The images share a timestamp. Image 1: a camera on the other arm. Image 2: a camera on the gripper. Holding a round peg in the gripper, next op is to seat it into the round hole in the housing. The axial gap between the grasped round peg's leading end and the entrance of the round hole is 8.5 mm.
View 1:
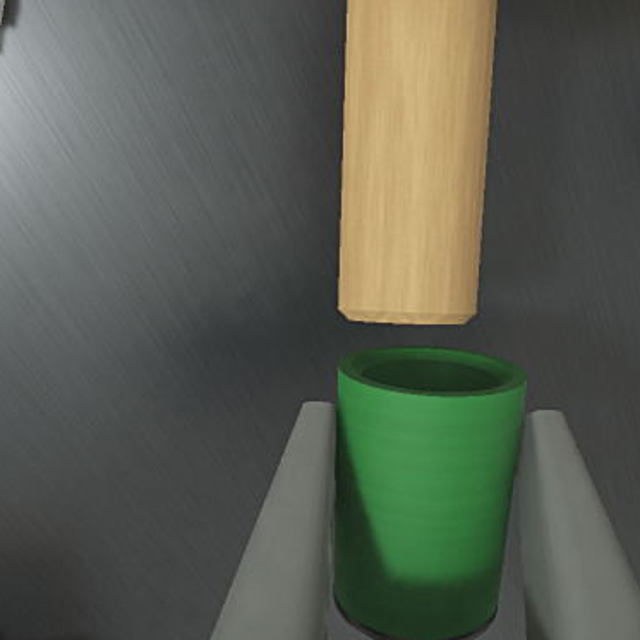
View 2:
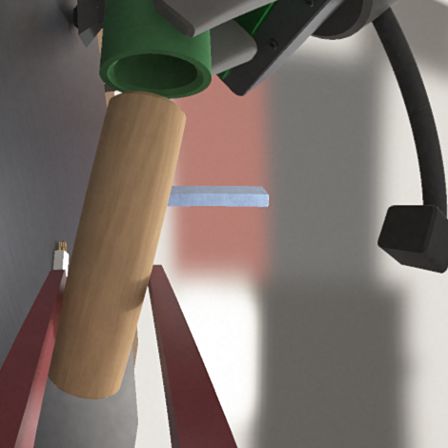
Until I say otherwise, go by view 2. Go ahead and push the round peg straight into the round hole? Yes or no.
No. Tilt the round peg's back end 9 degrees right, pivoting on its leading end. Shift the round peg 1.9 mm right and 5.2 mm toward the camera. Then push it straight in.
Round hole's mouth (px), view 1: [431, 367]
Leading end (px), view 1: [406, 321]
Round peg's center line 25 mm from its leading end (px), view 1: [412, 183]
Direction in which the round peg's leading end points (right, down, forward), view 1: [-0.04, 0.98, 0.18]
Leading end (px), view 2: [148, 106]
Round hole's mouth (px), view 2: [155, 77]
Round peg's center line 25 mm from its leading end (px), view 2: [132, 175]
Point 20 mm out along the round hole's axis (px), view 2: [153, 133]
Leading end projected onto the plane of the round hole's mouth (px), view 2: [149, 83]
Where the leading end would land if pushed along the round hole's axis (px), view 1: [403, 364]

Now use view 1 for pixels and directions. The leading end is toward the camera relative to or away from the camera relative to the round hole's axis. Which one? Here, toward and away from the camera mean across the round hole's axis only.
Away
